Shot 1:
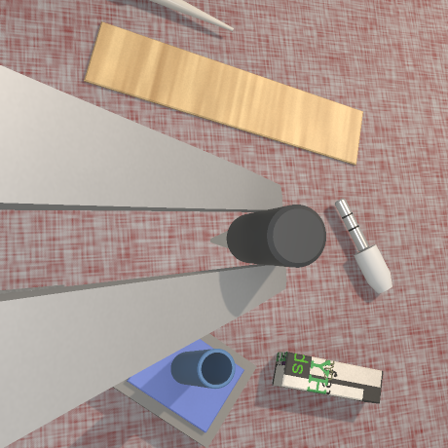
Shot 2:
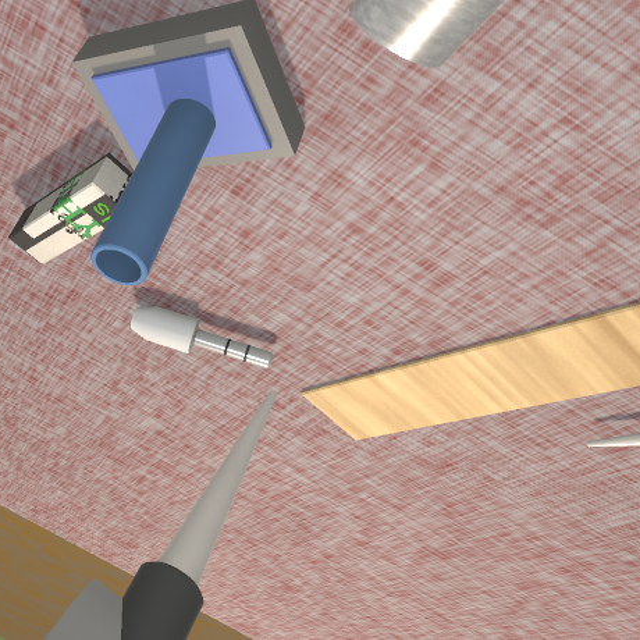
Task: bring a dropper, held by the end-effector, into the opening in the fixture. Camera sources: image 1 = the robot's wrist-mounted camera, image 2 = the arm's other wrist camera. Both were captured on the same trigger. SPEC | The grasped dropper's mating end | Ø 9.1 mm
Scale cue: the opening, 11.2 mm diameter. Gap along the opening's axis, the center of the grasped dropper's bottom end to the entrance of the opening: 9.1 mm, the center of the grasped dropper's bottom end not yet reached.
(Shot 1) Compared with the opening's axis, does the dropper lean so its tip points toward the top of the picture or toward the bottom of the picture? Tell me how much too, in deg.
Up, 10.5 degrees

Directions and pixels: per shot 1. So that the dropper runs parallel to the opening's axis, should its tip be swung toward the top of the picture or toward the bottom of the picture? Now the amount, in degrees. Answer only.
Down, 10.5 degrees

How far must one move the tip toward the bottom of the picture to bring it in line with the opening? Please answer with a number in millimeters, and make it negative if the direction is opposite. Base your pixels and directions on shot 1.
+44.4

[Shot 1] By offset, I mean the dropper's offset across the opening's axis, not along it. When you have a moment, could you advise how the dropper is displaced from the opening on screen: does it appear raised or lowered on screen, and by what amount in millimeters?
Raised, 44.4 mm

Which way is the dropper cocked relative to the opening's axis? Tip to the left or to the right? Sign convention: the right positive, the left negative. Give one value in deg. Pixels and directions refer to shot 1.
+1.5

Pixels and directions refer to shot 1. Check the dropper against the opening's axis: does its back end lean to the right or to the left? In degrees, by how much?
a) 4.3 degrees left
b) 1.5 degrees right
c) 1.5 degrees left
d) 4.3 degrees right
c

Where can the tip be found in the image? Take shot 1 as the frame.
(212, 240)

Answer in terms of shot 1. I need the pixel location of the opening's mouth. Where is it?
(216, 368)

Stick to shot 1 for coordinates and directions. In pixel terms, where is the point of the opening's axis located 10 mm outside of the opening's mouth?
(224, 368)

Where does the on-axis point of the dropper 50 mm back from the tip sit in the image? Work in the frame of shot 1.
(249, 238)

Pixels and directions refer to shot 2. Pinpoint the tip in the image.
(273, 393)

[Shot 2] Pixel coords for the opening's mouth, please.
(118, 266)

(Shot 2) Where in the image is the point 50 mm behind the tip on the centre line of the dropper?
(174, 579)

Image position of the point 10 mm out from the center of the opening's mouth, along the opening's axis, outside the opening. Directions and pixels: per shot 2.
(101, 299)

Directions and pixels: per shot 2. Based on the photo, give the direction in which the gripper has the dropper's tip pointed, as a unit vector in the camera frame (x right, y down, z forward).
[0.48, -0.61, 0.64]

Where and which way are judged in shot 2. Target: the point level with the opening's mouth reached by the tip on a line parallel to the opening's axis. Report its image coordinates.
(282, 361)

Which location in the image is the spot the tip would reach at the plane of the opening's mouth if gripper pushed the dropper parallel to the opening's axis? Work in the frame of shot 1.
(206, 245)

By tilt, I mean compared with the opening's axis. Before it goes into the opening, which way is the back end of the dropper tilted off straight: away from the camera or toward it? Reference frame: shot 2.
The back end is tilted 5.4° toward the camera.

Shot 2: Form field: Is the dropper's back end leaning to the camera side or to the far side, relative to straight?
The back end leans 5.4° to the camera side.
